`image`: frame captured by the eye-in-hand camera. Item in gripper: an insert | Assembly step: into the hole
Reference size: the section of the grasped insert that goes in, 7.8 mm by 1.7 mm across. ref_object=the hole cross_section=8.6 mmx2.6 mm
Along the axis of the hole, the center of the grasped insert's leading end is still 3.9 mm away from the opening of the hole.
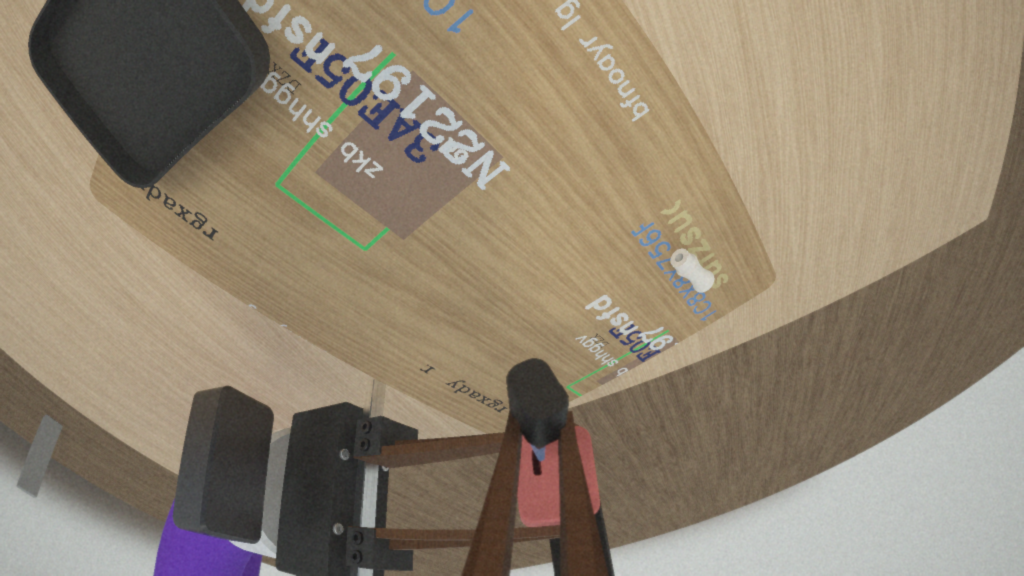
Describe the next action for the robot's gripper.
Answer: Tilt the insert's tail end 3° toward the bottom of the picture, pivoting on its leading end. Twist it 21° clockwise, as seen from its tail end. Shift the insert 1.8 mm toward the bottom of the picture. Then push it straight in.

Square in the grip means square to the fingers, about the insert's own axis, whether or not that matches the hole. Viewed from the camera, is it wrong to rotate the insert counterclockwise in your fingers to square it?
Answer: Yes

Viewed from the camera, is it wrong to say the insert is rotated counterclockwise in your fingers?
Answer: No
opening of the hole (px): (536, 461)
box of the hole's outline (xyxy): [531, 448, 542, 475]
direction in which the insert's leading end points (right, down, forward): [0.04, 0.64, 0.77]
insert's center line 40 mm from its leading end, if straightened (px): (538, 407)
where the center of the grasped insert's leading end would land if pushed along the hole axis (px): (536, 456)
